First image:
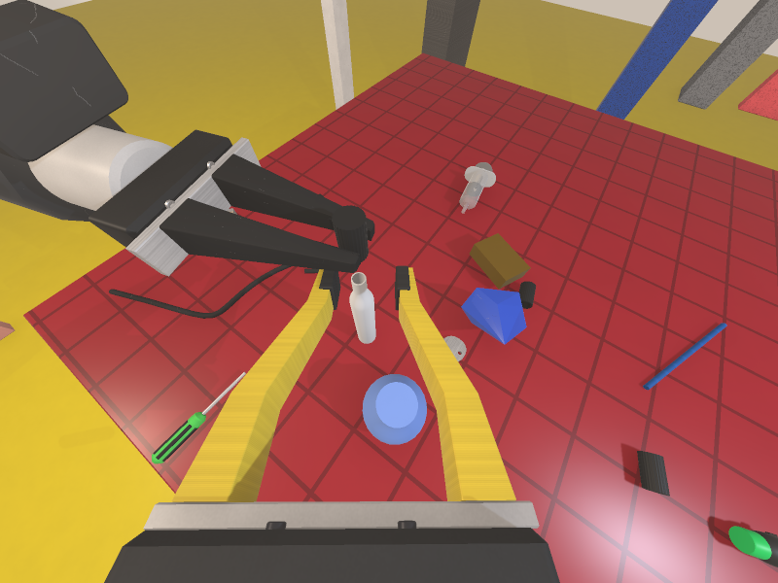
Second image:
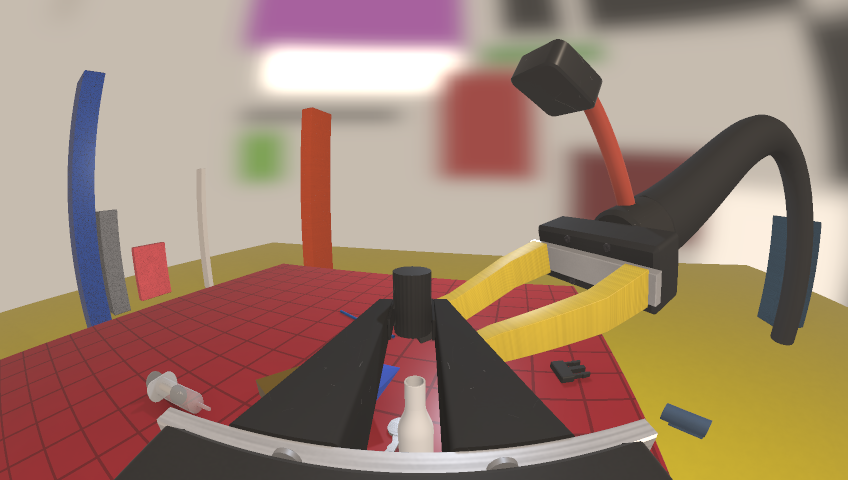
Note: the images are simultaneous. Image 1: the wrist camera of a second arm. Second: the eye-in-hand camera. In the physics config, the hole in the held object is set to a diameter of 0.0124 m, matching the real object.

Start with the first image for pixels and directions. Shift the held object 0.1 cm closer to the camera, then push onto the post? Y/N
Yes. It's already straight, so go ahead.
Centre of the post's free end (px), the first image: (358, 278)
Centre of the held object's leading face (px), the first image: (354, 252)
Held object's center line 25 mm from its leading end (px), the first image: (349, 221)
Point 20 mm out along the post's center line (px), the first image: (356, 261)
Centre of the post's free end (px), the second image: (414, 381)
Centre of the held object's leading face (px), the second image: (412, 330)
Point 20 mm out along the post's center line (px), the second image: (414, 345)
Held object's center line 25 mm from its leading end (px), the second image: (412, 277)
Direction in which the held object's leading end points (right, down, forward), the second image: [0.00, 0.99, 0.15]
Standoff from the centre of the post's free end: 2.8 cm
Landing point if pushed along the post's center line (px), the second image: (413, 381)
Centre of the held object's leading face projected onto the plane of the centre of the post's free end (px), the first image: (358, 277)
